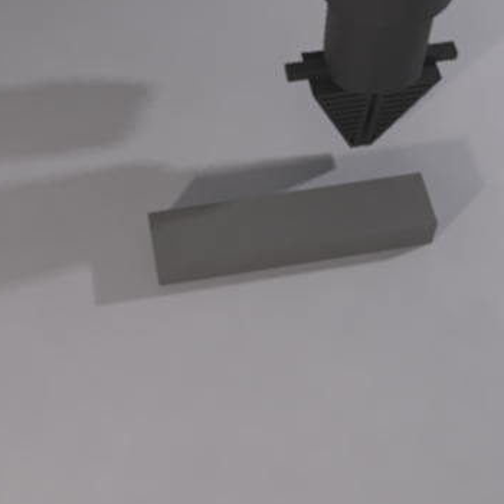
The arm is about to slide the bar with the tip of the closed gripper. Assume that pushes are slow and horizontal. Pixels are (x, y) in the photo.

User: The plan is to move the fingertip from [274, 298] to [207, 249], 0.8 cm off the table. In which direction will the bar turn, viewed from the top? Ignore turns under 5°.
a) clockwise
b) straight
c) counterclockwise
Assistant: a

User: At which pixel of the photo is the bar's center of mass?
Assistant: [291, 228]
